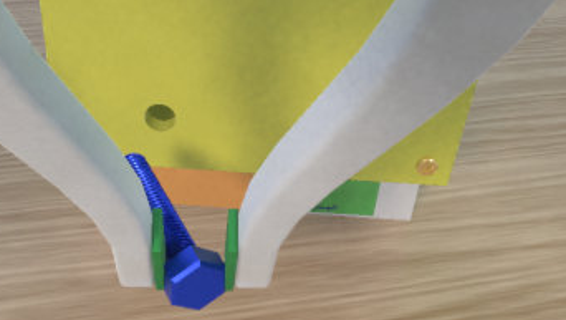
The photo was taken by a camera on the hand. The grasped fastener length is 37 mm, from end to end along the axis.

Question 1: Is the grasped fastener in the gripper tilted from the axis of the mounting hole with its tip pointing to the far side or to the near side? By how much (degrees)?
far side, 9°
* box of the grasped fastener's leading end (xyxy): [116, 152, 146, 179]
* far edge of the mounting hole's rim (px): [157, 130]

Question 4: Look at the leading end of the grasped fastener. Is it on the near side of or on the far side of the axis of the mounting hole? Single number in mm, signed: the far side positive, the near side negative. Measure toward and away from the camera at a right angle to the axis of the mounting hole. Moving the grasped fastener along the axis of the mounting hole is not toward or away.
-3
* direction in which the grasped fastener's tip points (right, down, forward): [-0.35, -0.67, 0.65]
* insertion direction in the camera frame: [0.09, -0.75, 0.66]

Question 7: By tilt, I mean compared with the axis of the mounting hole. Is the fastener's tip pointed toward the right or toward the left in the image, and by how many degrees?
Toward the left, 24°

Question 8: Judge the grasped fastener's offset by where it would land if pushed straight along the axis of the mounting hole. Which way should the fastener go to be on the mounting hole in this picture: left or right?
right
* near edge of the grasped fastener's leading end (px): [133, 152]
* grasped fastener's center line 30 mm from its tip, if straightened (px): [106, 277]
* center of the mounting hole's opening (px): [160, 117]

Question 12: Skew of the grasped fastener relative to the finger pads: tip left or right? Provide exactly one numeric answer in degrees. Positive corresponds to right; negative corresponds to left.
-21
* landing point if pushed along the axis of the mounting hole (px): [146, 102]
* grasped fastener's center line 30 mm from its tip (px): [186, 263]
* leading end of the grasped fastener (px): [131, 166]
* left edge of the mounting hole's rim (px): [144, 114]
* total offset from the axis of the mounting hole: 4 mm
